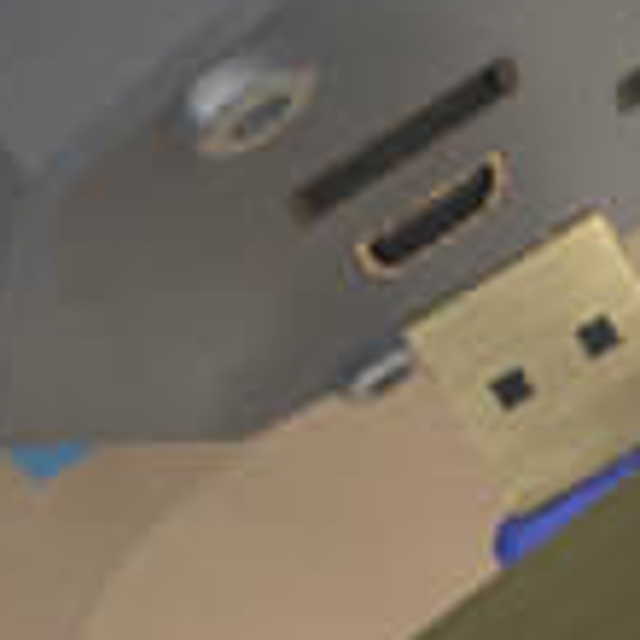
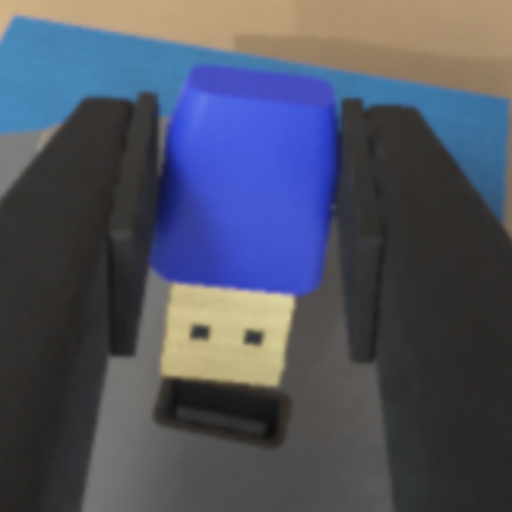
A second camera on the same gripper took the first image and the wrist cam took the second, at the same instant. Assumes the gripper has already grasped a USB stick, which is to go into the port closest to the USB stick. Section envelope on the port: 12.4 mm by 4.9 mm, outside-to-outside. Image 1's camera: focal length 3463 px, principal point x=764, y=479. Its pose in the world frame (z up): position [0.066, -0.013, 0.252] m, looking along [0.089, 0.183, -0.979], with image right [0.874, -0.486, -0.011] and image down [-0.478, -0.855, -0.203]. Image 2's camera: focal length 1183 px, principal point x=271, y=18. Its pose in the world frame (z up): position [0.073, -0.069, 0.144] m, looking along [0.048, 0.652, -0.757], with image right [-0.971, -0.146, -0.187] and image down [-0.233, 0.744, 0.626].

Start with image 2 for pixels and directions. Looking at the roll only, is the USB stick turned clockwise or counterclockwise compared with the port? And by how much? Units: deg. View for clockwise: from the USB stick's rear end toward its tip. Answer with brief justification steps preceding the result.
Across its tip, its midline runs from x=161, y=362 to x=278, y=373
Matched to the port, that would run from x=162, y=355 to x=278, y=380
So it's rolled about 10° counterclockwise
So: Counterclockwise, 10°
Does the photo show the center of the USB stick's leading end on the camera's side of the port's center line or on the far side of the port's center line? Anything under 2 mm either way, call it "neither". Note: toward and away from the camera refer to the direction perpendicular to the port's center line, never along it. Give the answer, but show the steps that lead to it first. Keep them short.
Image 2: tip at x=220, y=368, port at x=222, y=409
Image 1: tip at x=499, y=264, port at x=404, y=140
Let g be the gap along the axis, d the offset away from image 2's camera, and s the offset to the right in image 2
s ≈ -0.5 mm
In image 2 it looks 3.9 mm out along the axis: 0.52 g + 0.85 d = 3.9
In image 1 it looks 8.1 mm out along the axis: 0.95 g + 0.31 d + 0.03 s = 8.1
Solving: g = 8.8 mm, d = -0.8 mm
So: neither
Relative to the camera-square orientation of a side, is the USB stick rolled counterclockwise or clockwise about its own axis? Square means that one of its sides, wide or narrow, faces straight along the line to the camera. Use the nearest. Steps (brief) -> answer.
Across its tip, its midline runs from x=161, y=362 to x=278, y=373
Square to the camera, that would run from x=161, y=359 to x=278, y=376
So it's rolled about 5° counterclockwise
So: Counterclockwise
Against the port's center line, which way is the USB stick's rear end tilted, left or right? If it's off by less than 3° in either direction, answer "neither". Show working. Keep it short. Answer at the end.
Tip at x=220, y=368
30 mm back along its center line: x=259, y=101
If it were straight, that would be at x=230, y=166
The difference has a component of 27.3 px right
At about 11.28 px/mm, that's 27.3 / 11.28 = 2.4 mm
Its rear end leans asin(2.4 / 30) = 5° that way, so its tip points left
So: Right
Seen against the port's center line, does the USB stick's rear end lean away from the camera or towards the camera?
Away
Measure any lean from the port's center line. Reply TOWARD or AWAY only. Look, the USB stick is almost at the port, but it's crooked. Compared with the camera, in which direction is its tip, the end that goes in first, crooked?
TOWARD
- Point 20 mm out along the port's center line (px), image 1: x=614, y=443
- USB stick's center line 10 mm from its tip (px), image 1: x=599, y=425
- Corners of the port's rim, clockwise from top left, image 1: x=300, y=191, x=497, y=62, x=505, y=91, x=313, y=217
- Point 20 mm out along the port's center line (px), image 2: x=228, y=294
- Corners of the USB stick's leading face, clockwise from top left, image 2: x=162, y=348, x=278, y=359, x=279, y=388, x=159, y=376
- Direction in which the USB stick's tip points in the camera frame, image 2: [-0.14, 0.93, 0.35]
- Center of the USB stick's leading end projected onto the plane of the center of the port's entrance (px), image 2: x=217, y=415
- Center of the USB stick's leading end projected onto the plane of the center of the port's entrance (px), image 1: x=408, y=132
